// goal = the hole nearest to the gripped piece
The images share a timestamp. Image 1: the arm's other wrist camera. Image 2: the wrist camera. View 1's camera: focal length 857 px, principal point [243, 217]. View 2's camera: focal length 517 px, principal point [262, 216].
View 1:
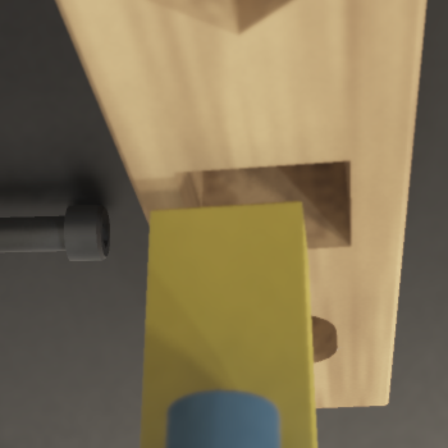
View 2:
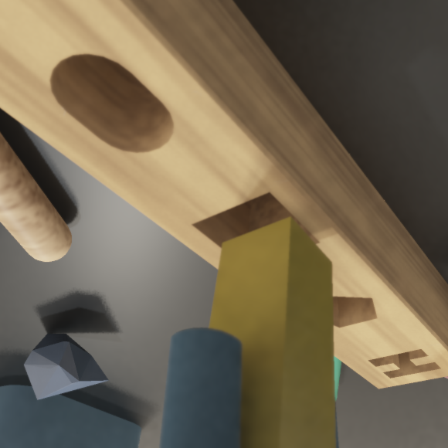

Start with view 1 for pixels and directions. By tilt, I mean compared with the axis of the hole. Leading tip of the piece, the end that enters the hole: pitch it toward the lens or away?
Away
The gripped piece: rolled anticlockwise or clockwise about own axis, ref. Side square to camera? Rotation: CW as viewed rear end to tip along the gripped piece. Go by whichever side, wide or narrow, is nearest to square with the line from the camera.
anticlockwise
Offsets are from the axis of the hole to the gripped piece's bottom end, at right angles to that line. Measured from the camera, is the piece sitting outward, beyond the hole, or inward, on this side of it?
Inward
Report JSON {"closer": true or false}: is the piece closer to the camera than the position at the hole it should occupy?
{"closer": true}
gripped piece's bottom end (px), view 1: [234, 236]
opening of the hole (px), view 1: [269, 212]
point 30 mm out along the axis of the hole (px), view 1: [273, 414]
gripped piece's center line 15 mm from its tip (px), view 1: [235, 339]
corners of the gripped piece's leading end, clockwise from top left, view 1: [154, 209], [298, 200], [305, 259], [180, 266]
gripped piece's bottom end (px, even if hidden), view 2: [278, 251]
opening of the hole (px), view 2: [256, 233]
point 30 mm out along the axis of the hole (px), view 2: [251, 344]
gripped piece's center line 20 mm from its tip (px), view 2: [273, 322]
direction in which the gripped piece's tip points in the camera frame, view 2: [0.07, -0.75, 0.66]
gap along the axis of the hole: 5.3 mm
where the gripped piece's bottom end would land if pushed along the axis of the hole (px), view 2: [278, 233]
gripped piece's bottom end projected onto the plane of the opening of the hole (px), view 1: [234, 203]
